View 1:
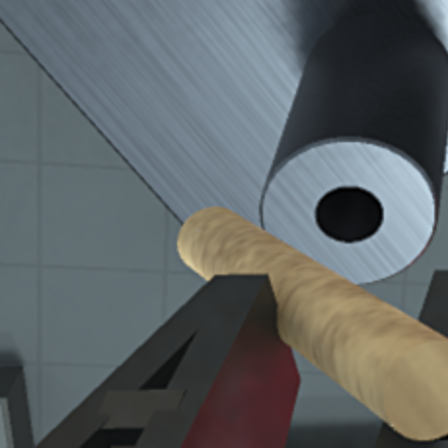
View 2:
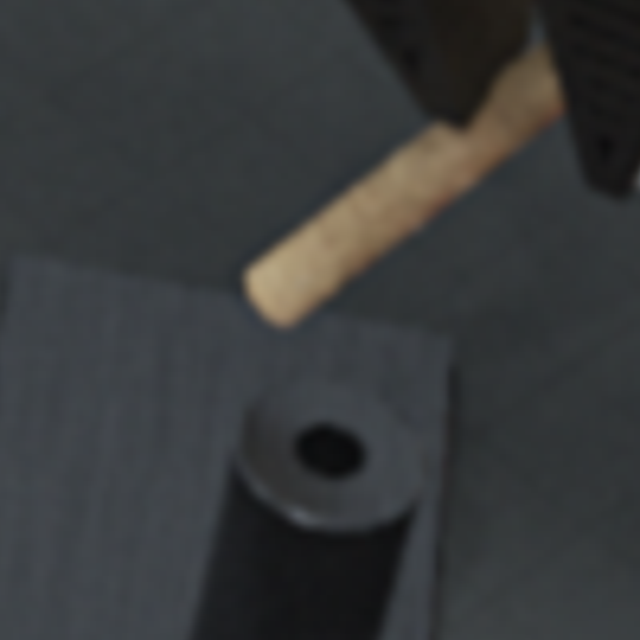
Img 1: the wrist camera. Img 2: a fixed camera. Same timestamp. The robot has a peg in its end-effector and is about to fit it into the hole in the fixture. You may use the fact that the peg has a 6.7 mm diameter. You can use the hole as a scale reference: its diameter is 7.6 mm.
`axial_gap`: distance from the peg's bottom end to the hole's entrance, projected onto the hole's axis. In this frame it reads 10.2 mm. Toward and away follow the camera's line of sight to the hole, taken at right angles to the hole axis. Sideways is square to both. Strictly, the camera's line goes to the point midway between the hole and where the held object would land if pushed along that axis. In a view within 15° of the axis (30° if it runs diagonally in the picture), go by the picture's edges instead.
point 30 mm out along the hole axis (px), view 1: (309, 387)
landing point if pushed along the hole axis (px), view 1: (231, 187)
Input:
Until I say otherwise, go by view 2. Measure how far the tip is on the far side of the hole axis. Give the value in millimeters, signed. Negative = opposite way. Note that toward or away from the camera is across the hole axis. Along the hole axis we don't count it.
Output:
9.1
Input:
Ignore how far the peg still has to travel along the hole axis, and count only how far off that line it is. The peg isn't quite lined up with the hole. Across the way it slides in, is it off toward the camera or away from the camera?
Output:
away
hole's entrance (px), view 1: (349, 214)
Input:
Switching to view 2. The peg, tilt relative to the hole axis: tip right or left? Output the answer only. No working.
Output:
left
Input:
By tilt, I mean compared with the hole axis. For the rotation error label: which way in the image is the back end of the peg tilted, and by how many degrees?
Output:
Right, 32°
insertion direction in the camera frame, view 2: [-0.07, 0.78, 0.62]
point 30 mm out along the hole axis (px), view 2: (381, 247)
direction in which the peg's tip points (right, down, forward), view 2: [-0.60, 0.61, 0.52]
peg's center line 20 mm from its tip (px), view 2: (406, 191)
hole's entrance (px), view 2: (330, 451)
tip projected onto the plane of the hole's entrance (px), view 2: (256, 363)
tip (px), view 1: (211, 239)
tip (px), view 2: (272, 296)
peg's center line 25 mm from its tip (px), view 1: (277, 283)
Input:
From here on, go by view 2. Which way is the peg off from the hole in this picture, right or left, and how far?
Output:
Left, 9.3 mm
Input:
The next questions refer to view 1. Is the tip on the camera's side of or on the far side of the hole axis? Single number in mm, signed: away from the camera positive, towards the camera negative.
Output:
-0.2
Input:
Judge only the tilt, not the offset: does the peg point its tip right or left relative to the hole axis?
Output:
left
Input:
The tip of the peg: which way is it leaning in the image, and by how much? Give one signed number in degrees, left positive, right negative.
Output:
17°
